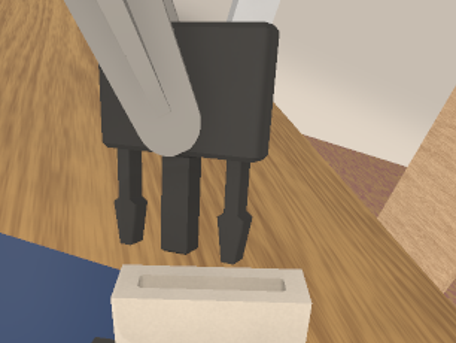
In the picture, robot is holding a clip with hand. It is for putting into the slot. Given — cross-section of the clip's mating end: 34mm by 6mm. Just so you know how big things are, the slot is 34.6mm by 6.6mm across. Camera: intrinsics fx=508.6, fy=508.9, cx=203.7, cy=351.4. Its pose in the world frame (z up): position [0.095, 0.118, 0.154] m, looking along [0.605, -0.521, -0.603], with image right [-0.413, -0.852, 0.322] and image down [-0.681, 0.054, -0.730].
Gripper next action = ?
Swing the clip's back end 7.8° to the near side, pivoting on its leading end. Twist it 24.7° counterclockwise, as seen from its back end. Shift the clip 0.8 cm right and 0.6 cm to the near side. Then push it straight in.
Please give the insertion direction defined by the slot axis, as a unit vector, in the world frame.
[-0.20, -0.24, -0.95]
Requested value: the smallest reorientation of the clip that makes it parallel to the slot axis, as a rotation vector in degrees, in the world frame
[-5, -6, 2]
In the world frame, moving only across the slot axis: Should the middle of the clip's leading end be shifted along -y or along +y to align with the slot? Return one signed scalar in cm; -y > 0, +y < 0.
0.4
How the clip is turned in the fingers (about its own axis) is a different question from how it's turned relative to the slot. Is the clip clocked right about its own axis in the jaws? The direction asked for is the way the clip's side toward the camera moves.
No
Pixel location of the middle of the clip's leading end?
(179, 250)
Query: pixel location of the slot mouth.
(211, 282)
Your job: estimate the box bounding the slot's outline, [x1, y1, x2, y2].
[136, 274, 286, 291]
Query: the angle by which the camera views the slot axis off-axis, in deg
62.2°
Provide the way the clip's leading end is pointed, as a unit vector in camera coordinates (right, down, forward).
[-0.04, 0.88, 0.46]
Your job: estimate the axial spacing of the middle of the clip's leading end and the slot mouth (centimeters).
0.5 cm
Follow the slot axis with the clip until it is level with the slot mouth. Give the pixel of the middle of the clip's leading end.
(179, 270)
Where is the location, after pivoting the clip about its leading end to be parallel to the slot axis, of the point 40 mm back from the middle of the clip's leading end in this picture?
(177, 58)
